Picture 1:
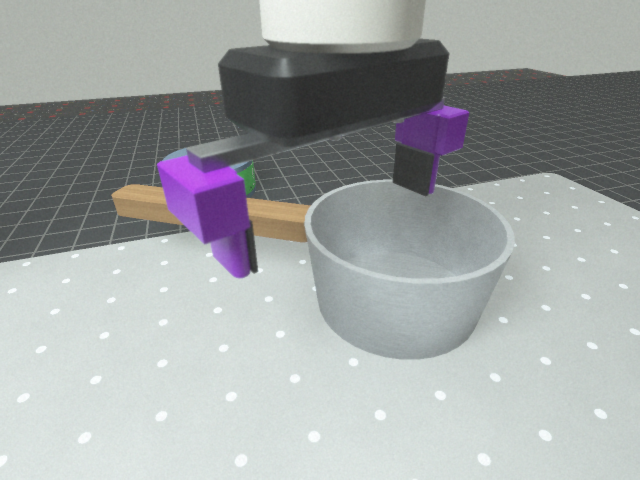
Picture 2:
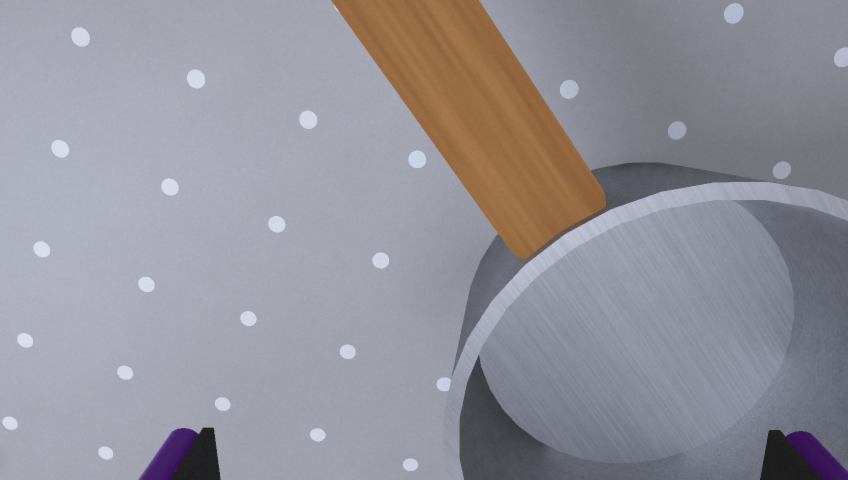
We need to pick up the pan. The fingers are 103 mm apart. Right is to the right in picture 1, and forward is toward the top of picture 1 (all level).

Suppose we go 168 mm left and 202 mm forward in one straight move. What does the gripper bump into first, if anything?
Nothing
